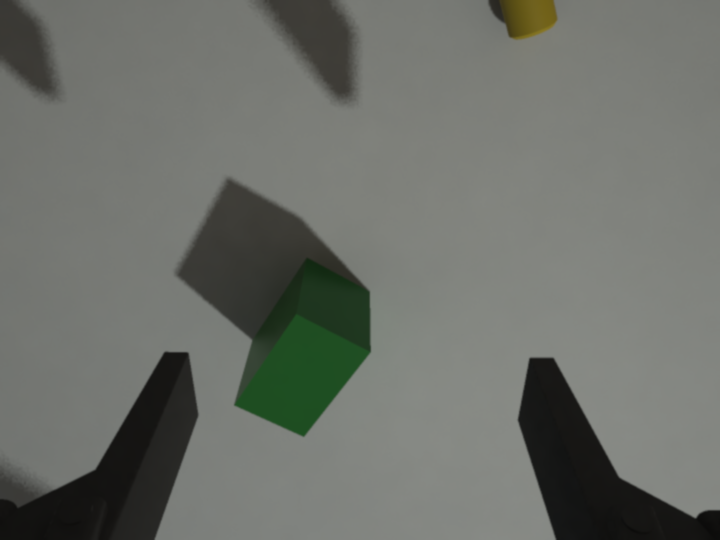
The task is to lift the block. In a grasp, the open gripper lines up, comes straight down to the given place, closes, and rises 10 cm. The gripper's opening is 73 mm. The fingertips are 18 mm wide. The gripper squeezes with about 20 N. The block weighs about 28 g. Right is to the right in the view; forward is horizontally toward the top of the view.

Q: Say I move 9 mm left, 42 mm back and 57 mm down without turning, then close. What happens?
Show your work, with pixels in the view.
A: Open fingertips: (225, 372) and (439, 375)
Their height above the table: 11 mm
Way in: clear.
The fingers overlap it by 23 mm from their tips.
Width at the pads: 27 mm
Once gripped, the pads press on it about 10° from head-on.
Weight: about 28 g
Center of mass: (305, 345), 15 mm horizontally from the middle of where it's gripped
The pads can hold that.
Answer: It's held firmly, and lifts cleanly.
